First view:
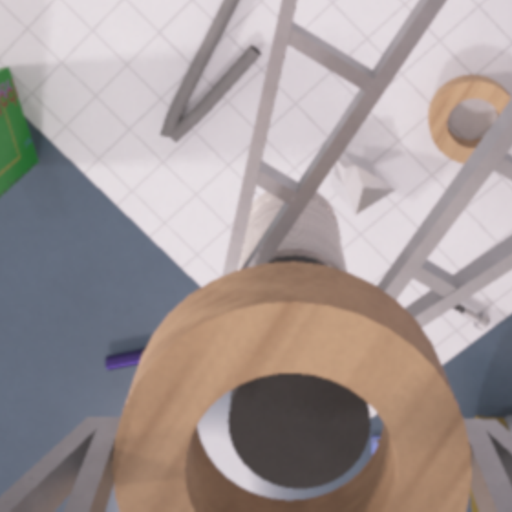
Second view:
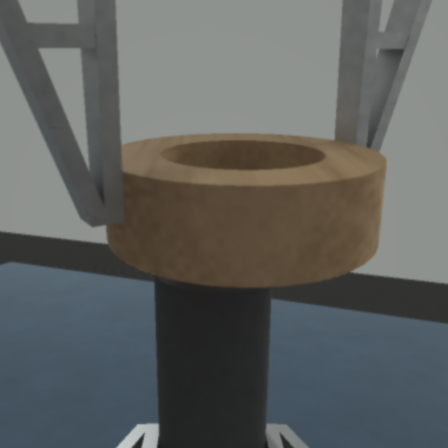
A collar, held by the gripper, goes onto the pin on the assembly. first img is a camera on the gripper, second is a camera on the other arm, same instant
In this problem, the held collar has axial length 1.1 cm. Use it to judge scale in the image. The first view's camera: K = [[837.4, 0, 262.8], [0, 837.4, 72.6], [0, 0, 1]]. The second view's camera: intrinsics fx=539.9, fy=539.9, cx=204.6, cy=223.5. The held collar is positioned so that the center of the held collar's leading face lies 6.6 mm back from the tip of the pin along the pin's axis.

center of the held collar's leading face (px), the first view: (289, 413)
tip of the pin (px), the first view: (299, 423)
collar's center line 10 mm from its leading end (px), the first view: (291, 464)
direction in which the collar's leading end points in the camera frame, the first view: [0.02, -0.14, 0.99]
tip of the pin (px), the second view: (213, 267)
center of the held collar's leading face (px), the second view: (240, 233)
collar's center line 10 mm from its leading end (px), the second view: (242, 163)
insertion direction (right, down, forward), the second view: [0.00, 0.95, 0.30]
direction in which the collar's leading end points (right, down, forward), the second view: [0.00, 0.95, 0.30]
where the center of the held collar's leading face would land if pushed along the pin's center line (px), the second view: (239, 277)
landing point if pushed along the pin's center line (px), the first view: (289, 384)

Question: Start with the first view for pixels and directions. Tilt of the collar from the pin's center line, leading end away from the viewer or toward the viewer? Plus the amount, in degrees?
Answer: 0.0 deg

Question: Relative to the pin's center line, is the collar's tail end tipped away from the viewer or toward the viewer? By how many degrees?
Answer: 0.0 deg

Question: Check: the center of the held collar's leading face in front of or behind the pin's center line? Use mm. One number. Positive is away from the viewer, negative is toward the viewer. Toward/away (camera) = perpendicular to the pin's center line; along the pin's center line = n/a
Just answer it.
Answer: -5.2

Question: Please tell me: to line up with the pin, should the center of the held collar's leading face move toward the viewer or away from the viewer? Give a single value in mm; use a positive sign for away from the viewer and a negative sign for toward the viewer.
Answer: 5.2

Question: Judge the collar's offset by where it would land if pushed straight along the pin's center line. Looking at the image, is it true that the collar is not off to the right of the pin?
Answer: Yes
